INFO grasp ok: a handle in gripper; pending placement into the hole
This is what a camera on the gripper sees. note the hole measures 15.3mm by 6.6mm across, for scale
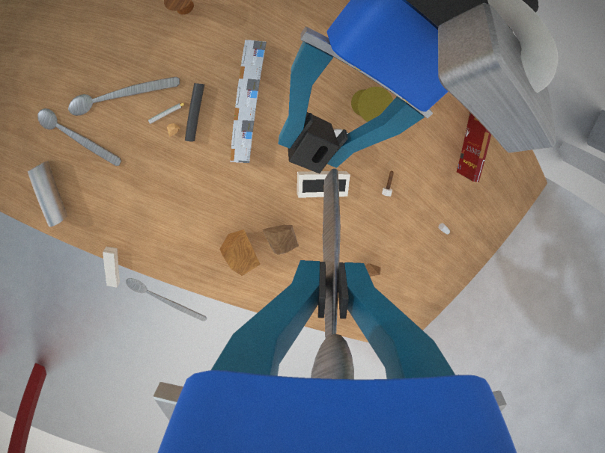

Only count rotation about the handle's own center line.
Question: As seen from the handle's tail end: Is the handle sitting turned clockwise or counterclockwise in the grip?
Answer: Clockwise
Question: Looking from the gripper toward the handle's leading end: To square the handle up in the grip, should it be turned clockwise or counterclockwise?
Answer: Counterclockwise
